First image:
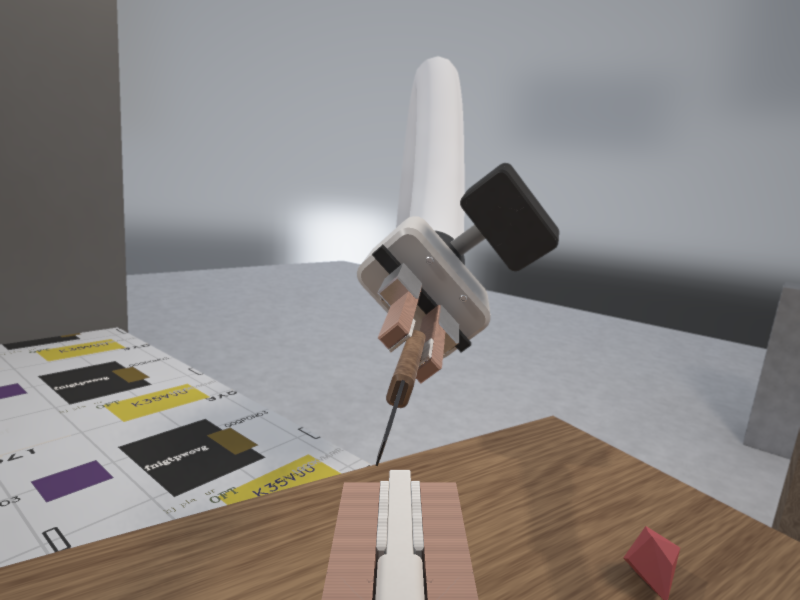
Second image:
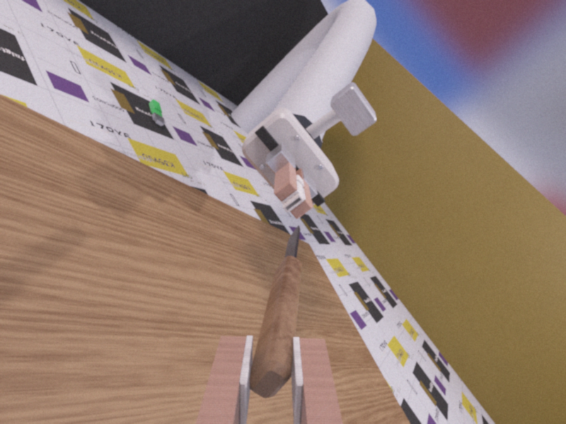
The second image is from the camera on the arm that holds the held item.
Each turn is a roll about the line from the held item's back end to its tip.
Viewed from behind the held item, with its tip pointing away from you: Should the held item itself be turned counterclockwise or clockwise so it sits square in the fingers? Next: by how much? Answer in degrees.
counterclockwise, 31°

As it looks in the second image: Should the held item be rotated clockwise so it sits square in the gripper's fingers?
no
